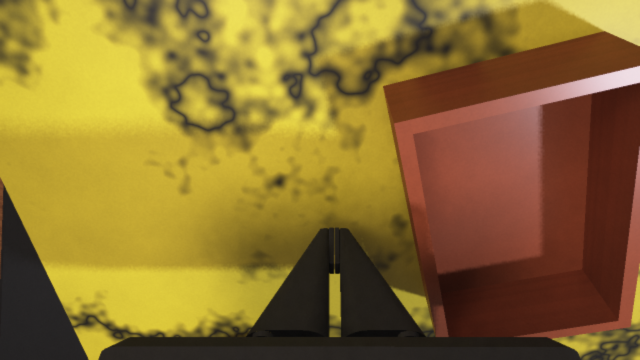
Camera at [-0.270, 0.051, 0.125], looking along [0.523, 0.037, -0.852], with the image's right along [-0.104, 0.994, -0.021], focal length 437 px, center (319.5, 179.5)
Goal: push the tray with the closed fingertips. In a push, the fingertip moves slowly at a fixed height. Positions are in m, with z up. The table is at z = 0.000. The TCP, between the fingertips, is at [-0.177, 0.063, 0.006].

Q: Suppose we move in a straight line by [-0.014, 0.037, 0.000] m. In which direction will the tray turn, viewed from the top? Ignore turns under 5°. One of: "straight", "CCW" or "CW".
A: straight
